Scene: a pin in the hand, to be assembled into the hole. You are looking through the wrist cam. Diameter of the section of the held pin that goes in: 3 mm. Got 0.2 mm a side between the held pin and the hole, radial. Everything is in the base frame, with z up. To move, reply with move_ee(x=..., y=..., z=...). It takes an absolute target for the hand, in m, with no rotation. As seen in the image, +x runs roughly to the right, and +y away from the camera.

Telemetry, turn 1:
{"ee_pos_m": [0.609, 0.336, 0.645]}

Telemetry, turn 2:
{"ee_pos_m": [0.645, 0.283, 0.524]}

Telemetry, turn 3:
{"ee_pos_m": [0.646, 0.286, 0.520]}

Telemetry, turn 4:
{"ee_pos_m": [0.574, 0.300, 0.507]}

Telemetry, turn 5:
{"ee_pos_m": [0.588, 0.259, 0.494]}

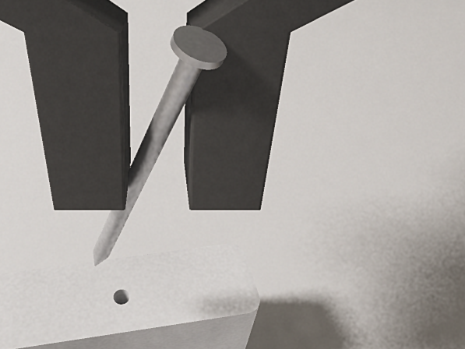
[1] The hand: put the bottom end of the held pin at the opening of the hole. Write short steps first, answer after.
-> Now at [0.588, 0.259, 0.494]
Move by [0.004, 0.003, -0.017]
x: 0.588 + 0.004 = 0.592
y: 0.259 + 0.003 = 0.262
z: 0.494 - 0.017 = 0.477
=> move_ee(x=0.592, y=0.262, z=0.477)
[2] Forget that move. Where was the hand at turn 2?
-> [0.645, 0.283, 0.524]
